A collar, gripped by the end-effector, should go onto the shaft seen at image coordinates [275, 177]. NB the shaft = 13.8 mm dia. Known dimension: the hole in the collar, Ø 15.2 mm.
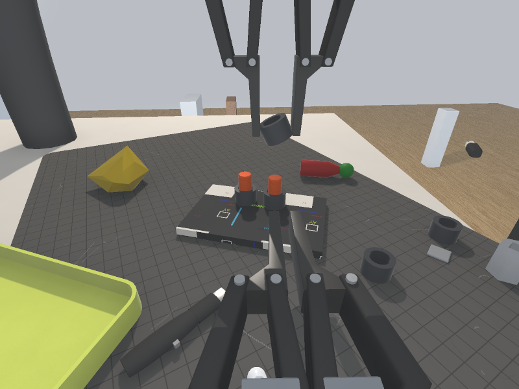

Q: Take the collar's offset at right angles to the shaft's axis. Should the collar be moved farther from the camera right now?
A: Yes
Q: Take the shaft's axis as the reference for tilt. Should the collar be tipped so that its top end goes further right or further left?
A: right
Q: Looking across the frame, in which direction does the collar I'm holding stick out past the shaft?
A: To the right.
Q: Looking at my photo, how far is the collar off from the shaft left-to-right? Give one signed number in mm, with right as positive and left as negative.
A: +3.2 mm
